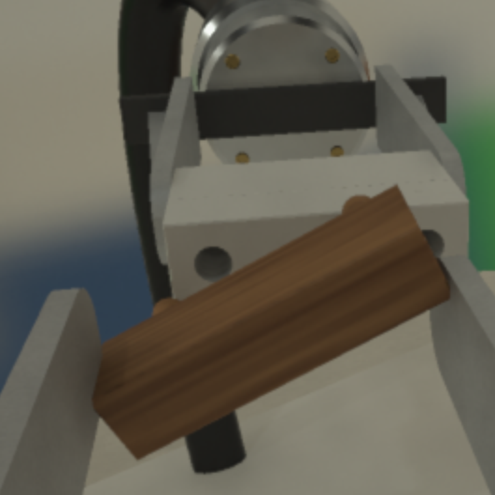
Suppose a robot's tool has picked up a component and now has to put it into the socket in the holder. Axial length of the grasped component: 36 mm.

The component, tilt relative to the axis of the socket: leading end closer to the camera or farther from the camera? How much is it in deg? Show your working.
If it were straight, the component would be seen about 22° from end-on
It's seen about 24° from end-on
Its back end leans 24 - 22 = 2° farther from the camera, so its leading end points closer to the camera
So: closer, 2 degrees
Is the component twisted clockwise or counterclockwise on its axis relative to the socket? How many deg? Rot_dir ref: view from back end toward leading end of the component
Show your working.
Across its leading end, its midline runs from [156, 320] to [374, 202]
Matched to the socket, that would run from [135, 273] to [388, 252]
So it's rolled about 25° counterclockwise
So: counterclockwise, 25 degrees
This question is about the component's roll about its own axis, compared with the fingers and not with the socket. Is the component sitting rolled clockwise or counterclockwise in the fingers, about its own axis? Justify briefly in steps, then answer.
Across its leading end, its midline runs from [156, 320] to [374, 202]
Square in the fingers, that would run from [135, 273] to [388, 252]
So it's rolled about 25° counterclockwise
So: counterclockwise
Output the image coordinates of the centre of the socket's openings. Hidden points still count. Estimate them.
[320, 255]
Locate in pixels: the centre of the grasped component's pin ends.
[263, 262]
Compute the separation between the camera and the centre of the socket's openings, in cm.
17.7 cm
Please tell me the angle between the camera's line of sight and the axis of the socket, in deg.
22 degrees
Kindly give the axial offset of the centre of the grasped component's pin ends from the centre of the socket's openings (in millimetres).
2.1 mm
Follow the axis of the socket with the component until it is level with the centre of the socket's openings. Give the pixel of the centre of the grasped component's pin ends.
[263, 258]
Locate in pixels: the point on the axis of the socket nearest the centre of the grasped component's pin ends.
[321, 259]
